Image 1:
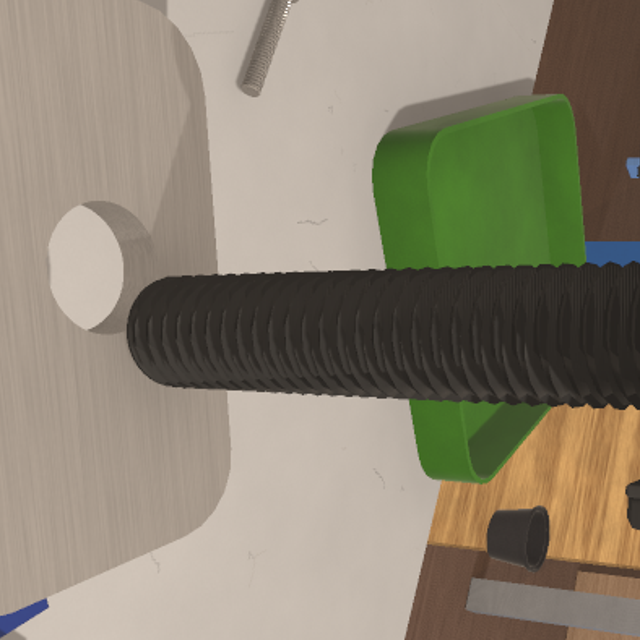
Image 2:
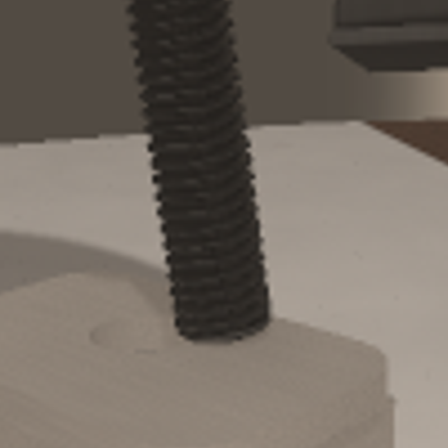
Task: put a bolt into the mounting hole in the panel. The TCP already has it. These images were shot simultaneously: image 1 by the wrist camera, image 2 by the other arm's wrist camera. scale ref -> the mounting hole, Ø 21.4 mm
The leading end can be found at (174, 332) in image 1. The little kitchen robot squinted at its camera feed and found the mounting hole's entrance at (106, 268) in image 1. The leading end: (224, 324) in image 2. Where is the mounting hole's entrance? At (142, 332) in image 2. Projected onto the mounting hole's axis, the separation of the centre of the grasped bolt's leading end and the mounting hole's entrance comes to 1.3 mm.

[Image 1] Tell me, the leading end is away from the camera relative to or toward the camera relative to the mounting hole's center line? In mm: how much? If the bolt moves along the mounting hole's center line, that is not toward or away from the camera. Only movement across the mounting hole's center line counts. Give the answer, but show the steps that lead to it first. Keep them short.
Image 1: leading end at (174, 332), mounting hole at (106, 268)
Image 2: leading end at (224, 324), mounting hole at (142, 332)
Let g be the gap along the axis, d the offset away from image 1's camera, and s the offset downward in image 1
s ≈ 10.4 mm
In image 1 it looks 9.9 mm out along the axis: 0.68 g + 0.73 d - 0.03 s = 9.9
In image 2 it looks 16.4 mm across the axis (right is positive): 0.81 d + 0.58 s = 16.4
Solving: g = 1.3 mm, d = 12.8 mm
Answer: 12.8 mm away

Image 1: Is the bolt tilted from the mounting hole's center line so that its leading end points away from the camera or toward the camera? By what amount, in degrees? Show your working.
Leading end at (174, 332)
50 mm back along its center line: (406, 334)
If it were straight, that would be at (429, 342)
The difference has a component of 20.6 px toward the camera
At about 3.27 px/mm, that's 20.6 / 3.27 = 6.3 mm
Its back end leans asin(6.3 / 50) = 7° that way, so its leading end points away from the camera
Answer: 7° away

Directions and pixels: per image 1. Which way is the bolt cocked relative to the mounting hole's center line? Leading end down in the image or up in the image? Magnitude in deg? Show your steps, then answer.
Leading end at (174, 332)
50 mm back along its center line: (406, 334)
If it were straight, that would be at (429, 342)
The difference has a component of 9.1 px up in the image
At about 6.49 px/mm, that's 9.1 / 6.49 = 1.4 mm
Its back end leans asin(1.4 / 50) = 2° that way, so its leading end points down in the image
Answer: 2° down
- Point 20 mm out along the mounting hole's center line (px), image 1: (208, 269)
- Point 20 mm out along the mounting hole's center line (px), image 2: (138, 236)
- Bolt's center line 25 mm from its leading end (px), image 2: (207, 206)
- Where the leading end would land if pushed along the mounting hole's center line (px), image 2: (224, 330)
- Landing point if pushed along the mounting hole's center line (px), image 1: (168, 331)
